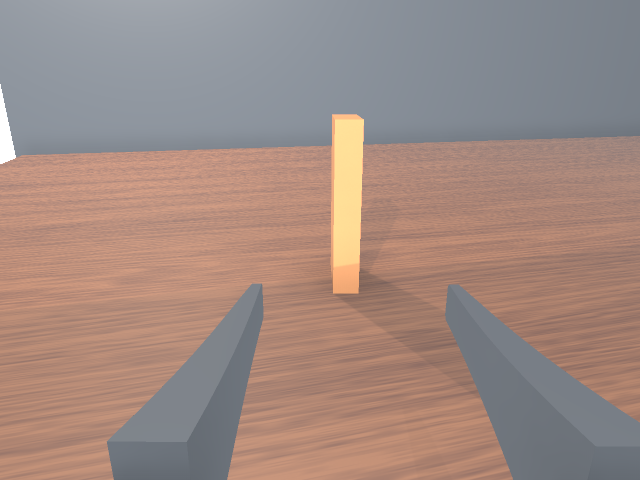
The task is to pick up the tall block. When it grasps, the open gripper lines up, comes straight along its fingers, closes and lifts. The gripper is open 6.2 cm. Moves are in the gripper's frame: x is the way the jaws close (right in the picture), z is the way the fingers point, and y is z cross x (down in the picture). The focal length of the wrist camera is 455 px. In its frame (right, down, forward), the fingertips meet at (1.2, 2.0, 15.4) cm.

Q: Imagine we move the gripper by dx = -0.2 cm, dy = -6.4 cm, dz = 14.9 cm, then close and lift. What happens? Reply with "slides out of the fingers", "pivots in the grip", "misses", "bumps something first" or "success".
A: misses

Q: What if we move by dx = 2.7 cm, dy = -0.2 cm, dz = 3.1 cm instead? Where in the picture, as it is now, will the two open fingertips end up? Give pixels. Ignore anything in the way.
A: (340, 261) and (495, 262)

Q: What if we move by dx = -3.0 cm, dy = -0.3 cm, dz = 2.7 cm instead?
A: (194, 262) and (352, 263)
